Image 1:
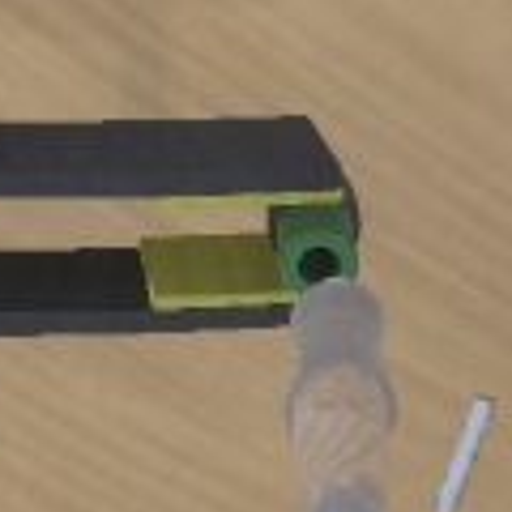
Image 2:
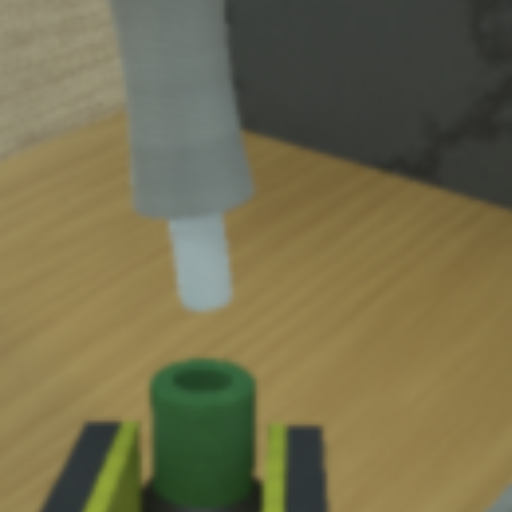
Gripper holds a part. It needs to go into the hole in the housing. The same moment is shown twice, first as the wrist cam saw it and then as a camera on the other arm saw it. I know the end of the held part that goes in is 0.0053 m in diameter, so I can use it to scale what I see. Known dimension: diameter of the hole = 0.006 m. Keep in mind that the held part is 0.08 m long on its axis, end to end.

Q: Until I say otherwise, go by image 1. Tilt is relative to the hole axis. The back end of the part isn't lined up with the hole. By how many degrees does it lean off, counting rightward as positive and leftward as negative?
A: -2°

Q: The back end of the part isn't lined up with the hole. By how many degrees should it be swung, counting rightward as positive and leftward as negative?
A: +2°

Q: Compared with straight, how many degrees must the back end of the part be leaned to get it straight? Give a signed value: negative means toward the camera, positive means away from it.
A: +8°

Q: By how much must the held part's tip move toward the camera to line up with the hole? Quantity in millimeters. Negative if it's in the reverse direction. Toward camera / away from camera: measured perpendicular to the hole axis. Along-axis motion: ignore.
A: 0.5

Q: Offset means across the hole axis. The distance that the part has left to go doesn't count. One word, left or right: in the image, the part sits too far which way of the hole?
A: right

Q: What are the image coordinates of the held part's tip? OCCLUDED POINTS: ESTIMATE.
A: (337, 294)

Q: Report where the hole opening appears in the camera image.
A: (319, 266)

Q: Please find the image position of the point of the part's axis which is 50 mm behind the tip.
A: (342, 462)

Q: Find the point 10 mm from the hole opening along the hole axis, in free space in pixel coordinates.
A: (324, 299)

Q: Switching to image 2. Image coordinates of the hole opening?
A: (203, 379)

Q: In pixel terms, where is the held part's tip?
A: (206, 299)

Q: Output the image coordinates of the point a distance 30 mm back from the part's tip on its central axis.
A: (167, 7)

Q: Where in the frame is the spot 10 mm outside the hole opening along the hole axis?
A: (203, 288)

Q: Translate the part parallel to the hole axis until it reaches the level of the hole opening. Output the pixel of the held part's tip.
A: (206, 371)

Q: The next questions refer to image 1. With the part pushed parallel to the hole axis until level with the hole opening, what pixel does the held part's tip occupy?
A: (332, 268)

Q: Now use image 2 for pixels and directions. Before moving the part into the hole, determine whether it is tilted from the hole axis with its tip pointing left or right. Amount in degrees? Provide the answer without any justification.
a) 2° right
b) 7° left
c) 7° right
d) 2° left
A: c
